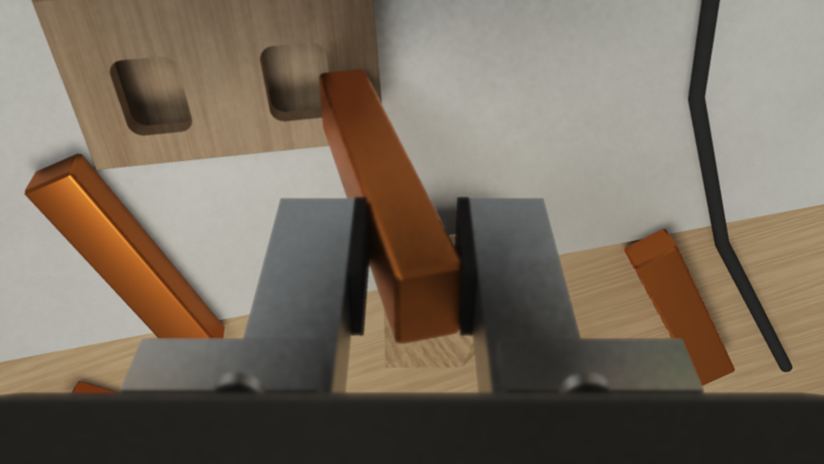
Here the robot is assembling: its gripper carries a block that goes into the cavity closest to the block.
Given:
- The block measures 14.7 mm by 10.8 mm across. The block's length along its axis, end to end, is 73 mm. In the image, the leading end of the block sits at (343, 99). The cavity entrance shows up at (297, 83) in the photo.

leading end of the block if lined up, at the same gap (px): (297, 87)
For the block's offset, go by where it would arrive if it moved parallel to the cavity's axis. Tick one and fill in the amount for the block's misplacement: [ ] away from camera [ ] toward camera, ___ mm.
Away from camera, 3.1 mm
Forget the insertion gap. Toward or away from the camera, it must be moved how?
Toward the camera
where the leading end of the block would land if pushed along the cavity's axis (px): (343, 95)
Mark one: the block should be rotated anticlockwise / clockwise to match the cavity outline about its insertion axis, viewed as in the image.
anticlockwise
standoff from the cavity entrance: 2.0 mm
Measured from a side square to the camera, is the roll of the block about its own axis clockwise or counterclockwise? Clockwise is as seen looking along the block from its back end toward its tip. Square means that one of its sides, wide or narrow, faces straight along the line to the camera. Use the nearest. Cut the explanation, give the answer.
clockwise
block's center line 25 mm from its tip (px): (365, 151)
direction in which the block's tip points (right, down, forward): [-0.26, -0.58, 0.77]
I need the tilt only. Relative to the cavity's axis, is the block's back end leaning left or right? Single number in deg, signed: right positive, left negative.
8
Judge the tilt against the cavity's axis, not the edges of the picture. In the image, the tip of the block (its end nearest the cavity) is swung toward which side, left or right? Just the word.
left
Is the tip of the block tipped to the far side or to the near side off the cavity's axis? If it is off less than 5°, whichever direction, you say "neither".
neither
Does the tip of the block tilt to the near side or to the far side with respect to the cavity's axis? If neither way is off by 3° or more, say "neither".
neither
